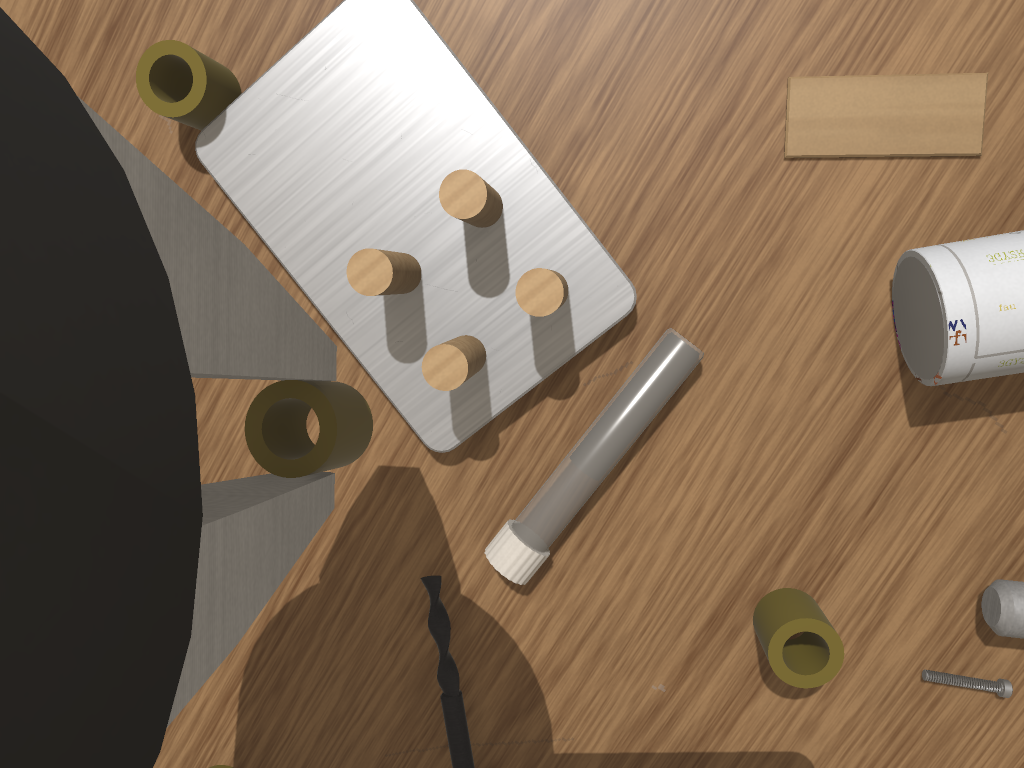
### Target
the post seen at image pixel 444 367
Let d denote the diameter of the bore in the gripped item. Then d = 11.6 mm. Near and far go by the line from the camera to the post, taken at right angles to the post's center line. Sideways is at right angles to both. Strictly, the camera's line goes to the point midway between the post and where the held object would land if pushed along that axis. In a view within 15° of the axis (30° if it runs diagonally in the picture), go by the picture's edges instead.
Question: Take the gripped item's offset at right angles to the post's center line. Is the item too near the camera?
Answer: No
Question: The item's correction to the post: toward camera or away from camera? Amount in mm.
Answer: Toward camera, 24.3 mm.
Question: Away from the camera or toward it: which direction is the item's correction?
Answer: Toward the camera.
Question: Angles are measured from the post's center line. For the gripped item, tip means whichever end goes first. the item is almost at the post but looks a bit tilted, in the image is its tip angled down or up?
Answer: its tip is angled down.
